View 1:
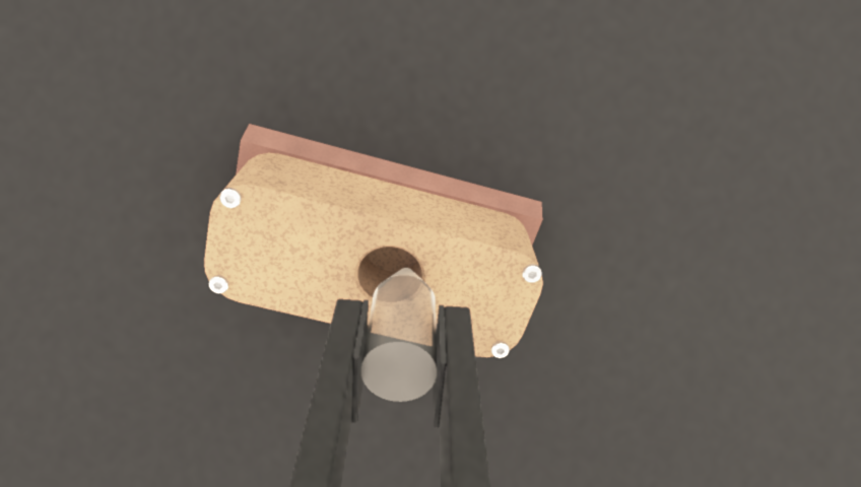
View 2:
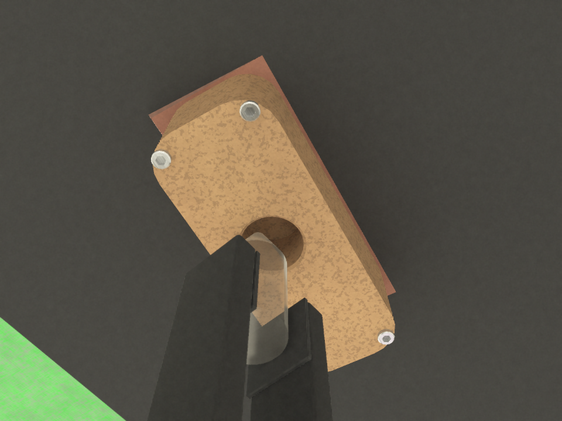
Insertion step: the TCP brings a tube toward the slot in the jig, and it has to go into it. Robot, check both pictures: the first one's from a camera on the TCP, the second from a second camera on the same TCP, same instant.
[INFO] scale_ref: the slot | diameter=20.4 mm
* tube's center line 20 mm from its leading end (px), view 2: [255, 273]
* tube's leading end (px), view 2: [258, 238]
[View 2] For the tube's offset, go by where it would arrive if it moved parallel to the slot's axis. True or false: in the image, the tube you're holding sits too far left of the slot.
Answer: True
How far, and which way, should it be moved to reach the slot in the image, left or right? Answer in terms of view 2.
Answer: 4.5 mm right
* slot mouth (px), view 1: [389, 276]
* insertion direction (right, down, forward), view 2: [0.00, -0.46, 0.89]
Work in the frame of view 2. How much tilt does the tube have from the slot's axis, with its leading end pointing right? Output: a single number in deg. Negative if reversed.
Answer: 0
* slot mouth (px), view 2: [272, 245]
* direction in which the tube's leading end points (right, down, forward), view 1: [0.00, -0.46, 0.89]
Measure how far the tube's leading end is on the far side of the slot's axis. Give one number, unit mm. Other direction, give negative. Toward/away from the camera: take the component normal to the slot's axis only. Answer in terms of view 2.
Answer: -2.6
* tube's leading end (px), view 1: [406, 274]
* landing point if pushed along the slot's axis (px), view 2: [258, 238]
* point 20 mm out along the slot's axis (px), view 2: [270, 281]
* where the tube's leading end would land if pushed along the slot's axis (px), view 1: [406, 273]
